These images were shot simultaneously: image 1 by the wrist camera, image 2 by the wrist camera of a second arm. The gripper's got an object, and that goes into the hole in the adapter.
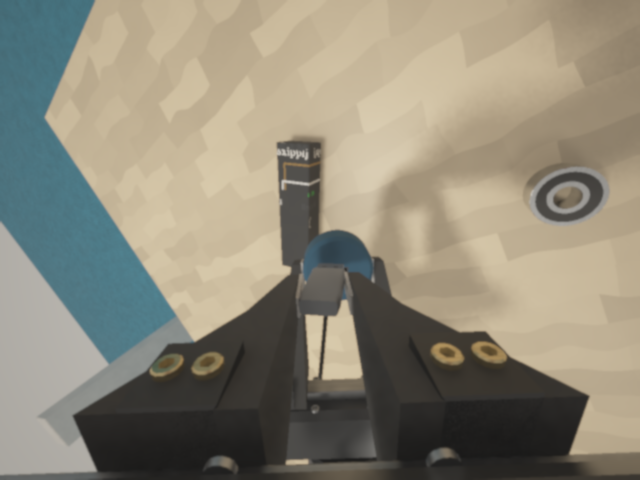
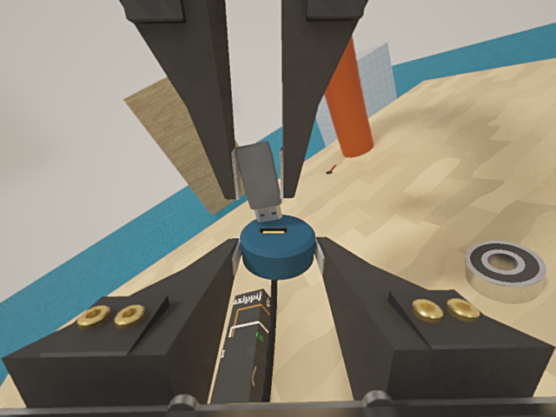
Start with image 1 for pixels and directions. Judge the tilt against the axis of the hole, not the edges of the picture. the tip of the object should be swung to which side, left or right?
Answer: left

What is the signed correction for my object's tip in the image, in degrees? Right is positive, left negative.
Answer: -10.2°

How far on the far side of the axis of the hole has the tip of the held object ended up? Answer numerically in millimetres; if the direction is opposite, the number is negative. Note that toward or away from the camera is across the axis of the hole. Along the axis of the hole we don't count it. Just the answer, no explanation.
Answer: -5.4

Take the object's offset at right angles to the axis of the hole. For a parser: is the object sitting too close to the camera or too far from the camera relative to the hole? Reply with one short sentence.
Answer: It is too close to the camera.
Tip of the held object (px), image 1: (331, 267)
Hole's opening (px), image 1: (334, 272)
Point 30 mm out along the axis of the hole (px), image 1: (338, 299)
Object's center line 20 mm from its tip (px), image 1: (325, 284)
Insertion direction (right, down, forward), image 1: [-0.01, -0.30, 0.95]
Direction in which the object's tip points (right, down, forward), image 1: [0.17, -0.31, 0.94]
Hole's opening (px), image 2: (273, 230)
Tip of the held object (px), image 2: (269, 219)
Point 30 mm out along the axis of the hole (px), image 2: (271, 177)
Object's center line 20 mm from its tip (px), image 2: (261, 185)
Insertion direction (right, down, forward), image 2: [0.01, 0.89, 0.45]
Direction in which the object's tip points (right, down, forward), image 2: [0.19, 0.87, 0.45]
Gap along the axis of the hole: 4.4 mm
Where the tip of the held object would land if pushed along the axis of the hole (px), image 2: (270, 225)
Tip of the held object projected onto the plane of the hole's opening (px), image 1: (330, 264)
